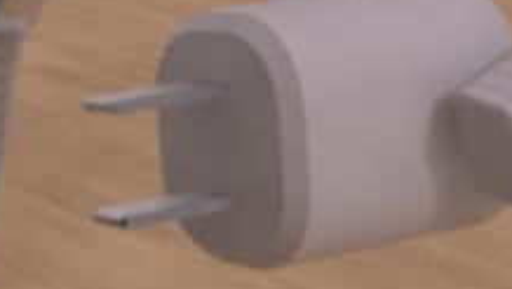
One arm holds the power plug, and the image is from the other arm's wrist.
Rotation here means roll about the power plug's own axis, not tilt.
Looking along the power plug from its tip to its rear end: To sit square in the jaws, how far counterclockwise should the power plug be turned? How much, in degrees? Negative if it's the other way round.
-12.6
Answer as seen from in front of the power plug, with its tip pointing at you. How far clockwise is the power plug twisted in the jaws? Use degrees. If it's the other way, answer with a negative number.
-12.6
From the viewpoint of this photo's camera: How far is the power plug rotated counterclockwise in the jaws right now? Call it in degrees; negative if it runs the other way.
12.6
